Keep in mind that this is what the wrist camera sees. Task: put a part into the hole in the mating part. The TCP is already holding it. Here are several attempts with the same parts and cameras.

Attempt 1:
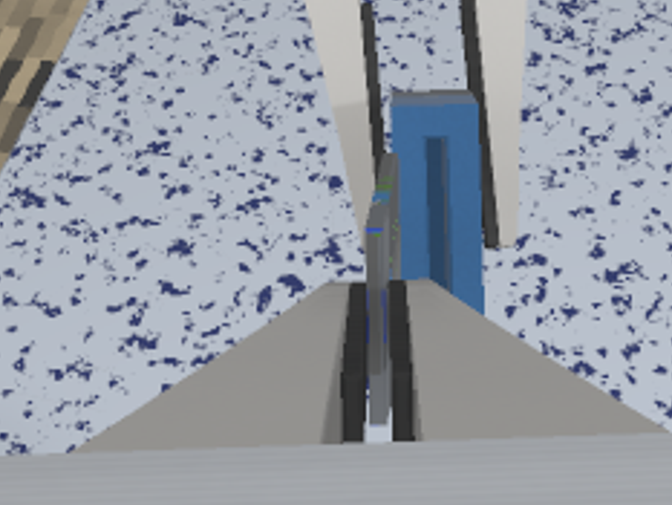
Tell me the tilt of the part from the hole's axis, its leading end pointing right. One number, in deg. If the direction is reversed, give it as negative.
4
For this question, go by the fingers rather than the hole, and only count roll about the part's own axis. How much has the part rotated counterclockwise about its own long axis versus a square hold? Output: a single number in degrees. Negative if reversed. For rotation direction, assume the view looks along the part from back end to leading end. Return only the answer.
0
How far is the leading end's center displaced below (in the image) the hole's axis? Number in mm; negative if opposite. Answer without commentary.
0.2
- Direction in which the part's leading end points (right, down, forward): [0.06, -0.15, 0.99]

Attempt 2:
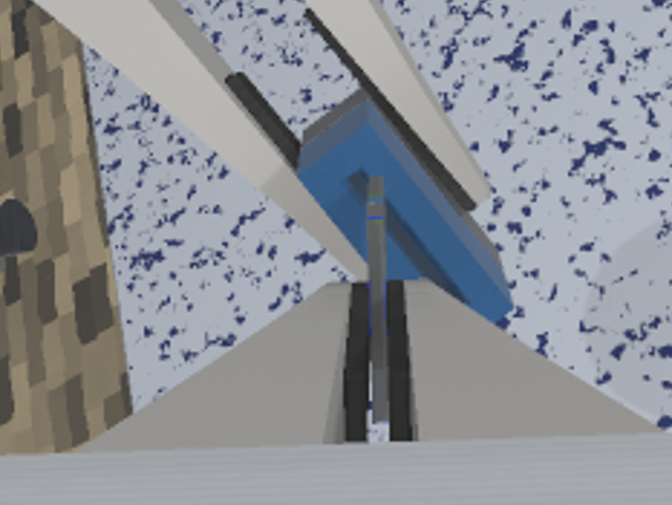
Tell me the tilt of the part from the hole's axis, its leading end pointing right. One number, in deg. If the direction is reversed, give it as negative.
0
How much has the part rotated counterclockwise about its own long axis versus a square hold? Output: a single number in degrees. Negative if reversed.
0
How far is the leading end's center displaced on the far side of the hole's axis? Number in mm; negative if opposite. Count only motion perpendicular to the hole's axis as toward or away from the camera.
0.9
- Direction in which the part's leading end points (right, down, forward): [-0.01, 0.00, 1.00]

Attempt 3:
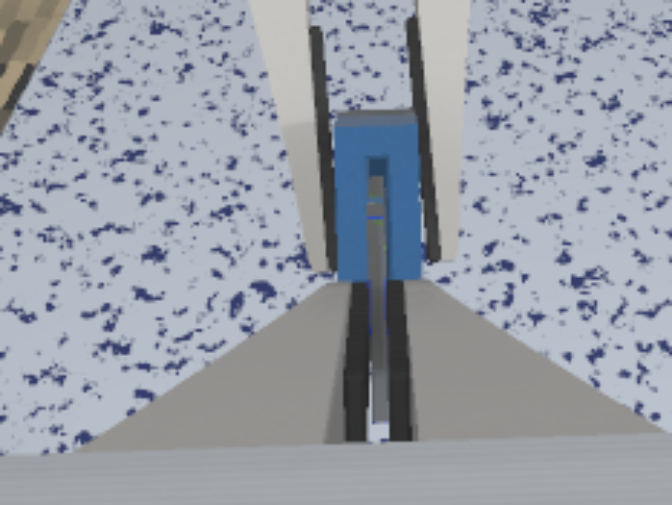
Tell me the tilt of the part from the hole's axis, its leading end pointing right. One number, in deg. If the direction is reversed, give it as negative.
0
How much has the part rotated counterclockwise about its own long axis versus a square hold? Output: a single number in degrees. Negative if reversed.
0
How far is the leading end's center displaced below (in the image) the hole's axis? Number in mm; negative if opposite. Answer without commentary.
0.0
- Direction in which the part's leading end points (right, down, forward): [-0.01, 0.00, 1.00]

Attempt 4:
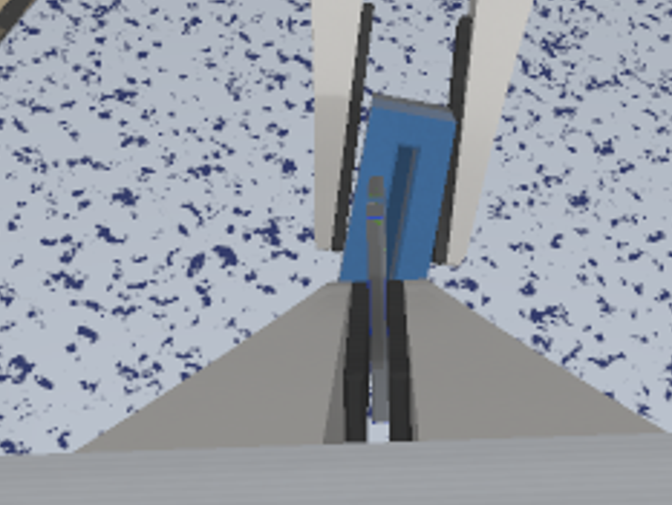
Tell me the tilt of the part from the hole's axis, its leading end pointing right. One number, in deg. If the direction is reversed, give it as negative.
0
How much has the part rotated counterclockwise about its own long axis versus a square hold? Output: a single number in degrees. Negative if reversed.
0
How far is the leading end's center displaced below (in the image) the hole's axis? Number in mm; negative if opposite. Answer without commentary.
2.4
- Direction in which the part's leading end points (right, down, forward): [-0.01, 0.00, 1.00]

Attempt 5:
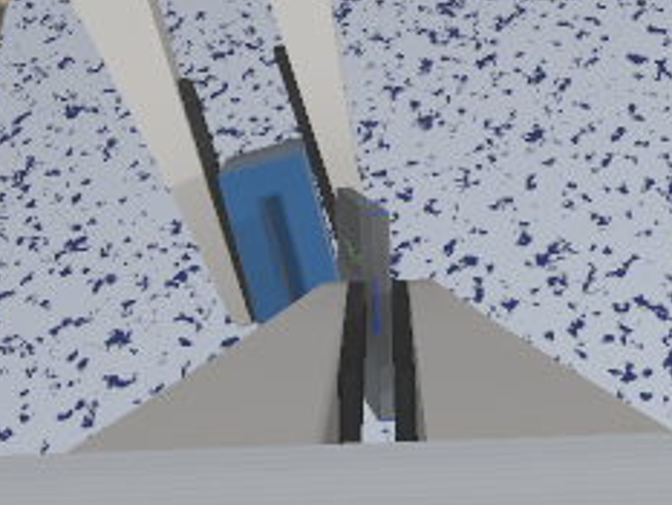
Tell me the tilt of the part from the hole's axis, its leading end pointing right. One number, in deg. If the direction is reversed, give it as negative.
-7
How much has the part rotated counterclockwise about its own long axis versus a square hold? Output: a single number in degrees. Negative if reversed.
0
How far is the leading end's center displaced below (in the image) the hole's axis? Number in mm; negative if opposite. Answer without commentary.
-2.6
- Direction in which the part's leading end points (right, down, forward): [-0.18, 0.06, 0.98]

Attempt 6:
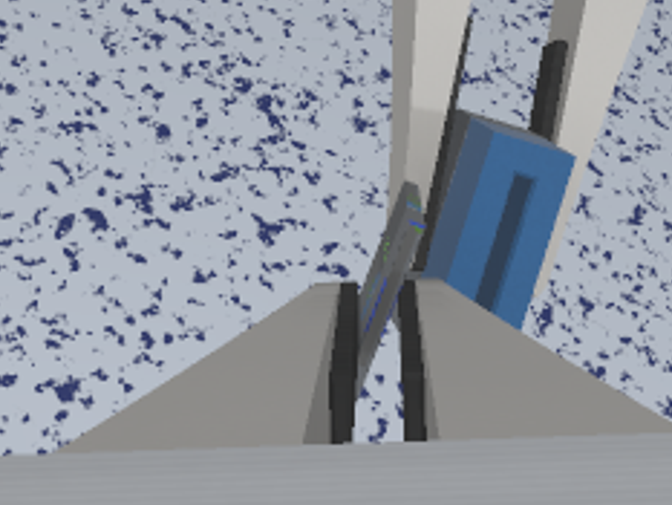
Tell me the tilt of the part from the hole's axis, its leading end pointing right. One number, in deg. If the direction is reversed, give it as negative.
10
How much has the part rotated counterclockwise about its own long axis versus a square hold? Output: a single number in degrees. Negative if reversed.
-23
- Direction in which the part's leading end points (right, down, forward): [-0.01, 0.00, 1.00]

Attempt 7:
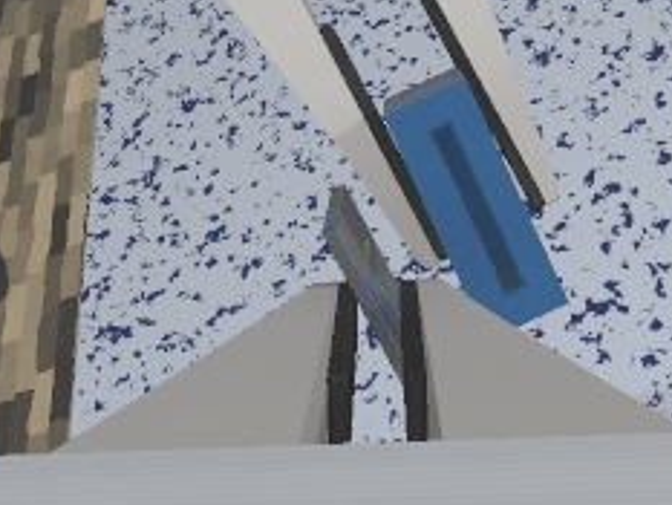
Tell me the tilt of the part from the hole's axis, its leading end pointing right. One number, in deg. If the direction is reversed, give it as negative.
0
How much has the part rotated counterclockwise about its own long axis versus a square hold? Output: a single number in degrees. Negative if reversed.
26
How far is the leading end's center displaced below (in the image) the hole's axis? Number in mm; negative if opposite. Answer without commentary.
7.2
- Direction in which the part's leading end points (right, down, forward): [-0.01, 0.00, 1.00]
